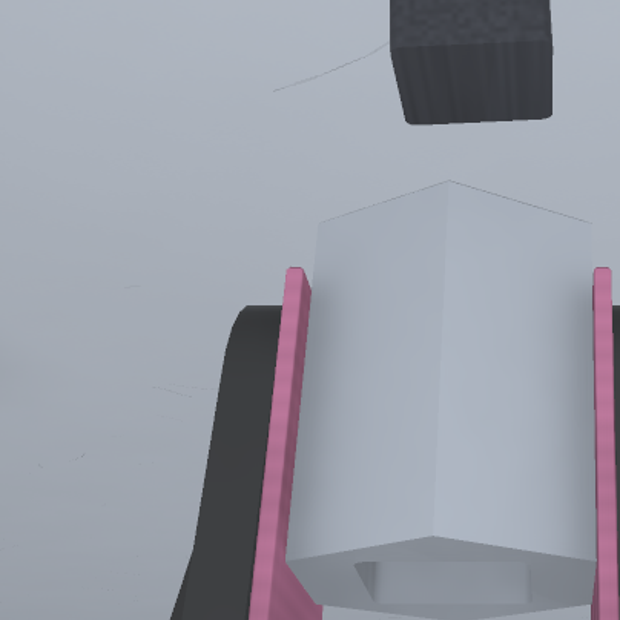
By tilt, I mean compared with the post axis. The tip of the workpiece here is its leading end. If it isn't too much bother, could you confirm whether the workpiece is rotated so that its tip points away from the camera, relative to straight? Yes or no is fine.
Yes
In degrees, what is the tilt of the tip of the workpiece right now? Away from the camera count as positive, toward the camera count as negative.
+7°
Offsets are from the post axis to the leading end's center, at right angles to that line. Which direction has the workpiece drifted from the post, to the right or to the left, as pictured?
It has drifted to the left.
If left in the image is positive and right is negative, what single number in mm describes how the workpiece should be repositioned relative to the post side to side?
-1.8 mm
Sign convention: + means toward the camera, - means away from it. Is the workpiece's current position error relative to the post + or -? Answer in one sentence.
The error is -.
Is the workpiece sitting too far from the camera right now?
Yes
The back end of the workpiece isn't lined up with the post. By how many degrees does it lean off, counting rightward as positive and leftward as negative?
-4°
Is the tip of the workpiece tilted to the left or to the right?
The tip is tilted to the right.
